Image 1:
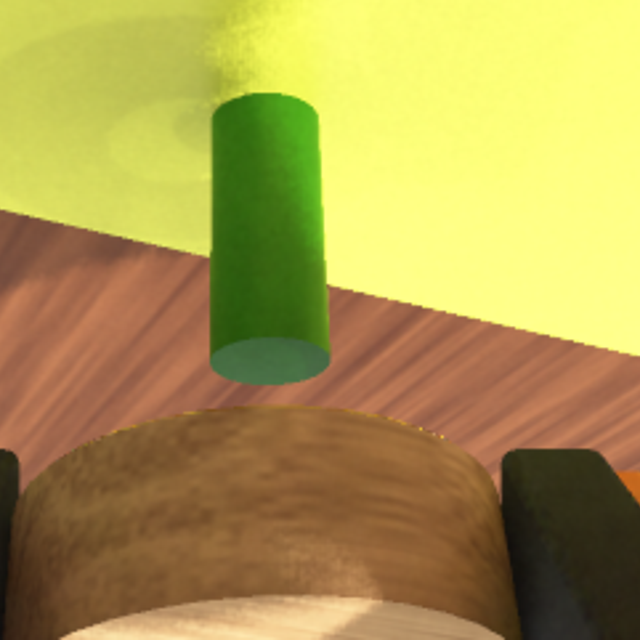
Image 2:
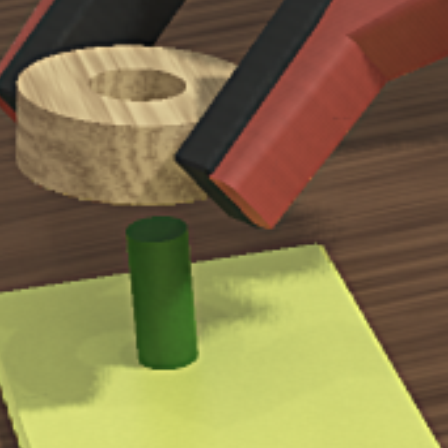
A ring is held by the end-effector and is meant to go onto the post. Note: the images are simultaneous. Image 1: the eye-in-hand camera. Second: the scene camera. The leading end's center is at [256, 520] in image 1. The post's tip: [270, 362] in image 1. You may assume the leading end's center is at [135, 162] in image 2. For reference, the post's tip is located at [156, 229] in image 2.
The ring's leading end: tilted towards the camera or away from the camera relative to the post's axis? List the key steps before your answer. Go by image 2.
If it were straight, the ring would be seen about 66° from end-on
It's seen about 69° from end-on
Its tail end leans 69 - 66 = 3° away from the camera, so its leading end points towards the camera
Answer: towards
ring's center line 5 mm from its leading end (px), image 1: [260, 601]
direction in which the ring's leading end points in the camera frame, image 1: [-0.04, -0.72, 0.69]
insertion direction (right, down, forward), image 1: [-0.02, -0.80, 0.60]
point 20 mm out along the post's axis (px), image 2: [143, 86]
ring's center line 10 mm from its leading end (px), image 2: [137, 88]
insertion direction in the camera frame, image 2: [0.12, 0.91, 0.40]
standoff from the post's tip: 9.7 mm
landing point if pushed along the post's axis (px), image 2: [141, 231]
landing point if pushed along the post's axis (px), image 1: [254, 372]
